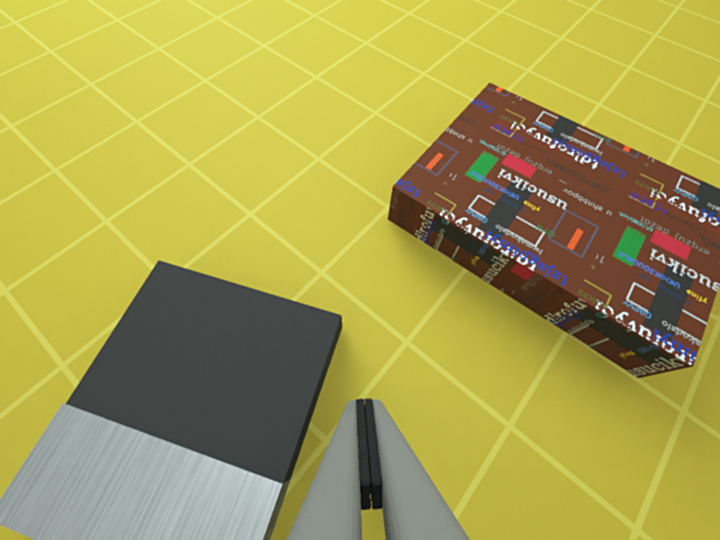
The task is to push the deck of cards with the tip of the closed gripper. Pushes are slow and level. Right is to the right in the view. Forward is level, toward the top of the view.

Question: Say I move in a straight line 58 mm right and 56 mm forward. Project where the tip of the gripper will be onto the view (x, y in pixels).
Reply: [524, 241]

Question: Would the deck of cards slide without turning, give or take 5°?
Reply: Yes

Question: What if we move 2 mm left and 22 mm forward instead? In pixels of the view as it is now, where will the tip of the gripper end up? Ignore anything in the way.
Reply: [357, 334]

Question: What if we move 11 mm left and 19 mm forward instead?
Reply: [330, 341]

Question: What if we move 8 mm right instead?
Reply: [391, 408]
